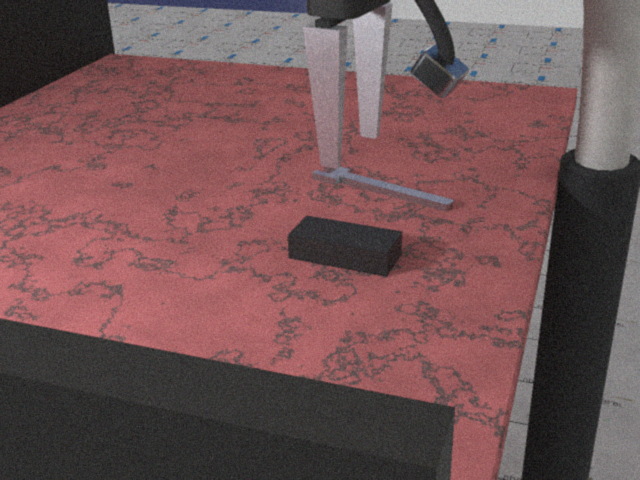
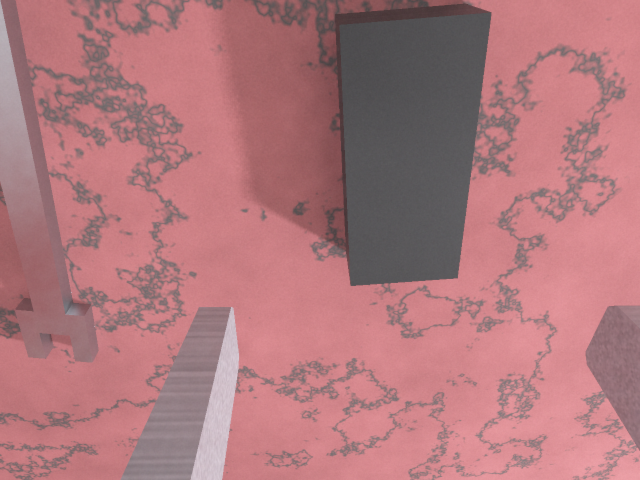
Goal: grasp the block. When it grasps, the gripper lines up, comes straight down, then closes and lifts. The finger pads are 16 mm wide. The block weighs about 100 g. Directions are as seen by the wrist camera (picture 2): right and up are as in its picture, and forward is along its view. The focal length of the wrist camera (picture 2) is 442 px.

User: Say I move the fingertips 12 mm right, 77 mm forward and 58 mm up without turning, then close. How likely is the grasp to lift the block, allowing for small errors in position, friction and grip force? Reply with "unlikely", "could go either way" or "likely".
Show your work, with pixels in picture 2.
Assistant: Open fingertips: (307, 136) and (502, 138)
Their height above the table: 8 mm
Way in: clear.
The fingers overlap it by 17 mm from their tips.
Width at the pads: 45 mm
Once gripped, the pads press on it head-on.
Weight: about 100 g
Center of mass: (402, 159), 7 mm horizontally from the middle of where it's gripped
The pads can hold that.
Answer: likely

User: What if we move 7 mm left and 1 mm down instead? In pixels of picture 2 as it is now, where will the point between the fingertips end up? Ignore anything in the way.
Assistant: (384, 336)

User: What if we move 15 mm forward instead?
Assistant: (404, 318)
